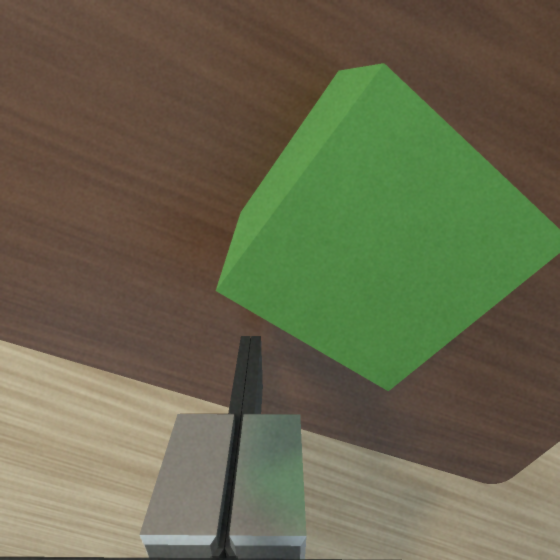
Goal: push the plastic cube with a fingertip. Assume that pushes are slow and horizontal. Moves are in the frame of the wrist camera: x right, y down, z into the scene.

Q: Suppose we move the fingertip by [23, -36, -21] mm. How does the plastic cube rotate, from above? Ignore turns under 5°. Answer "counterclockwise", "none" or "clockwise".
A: none
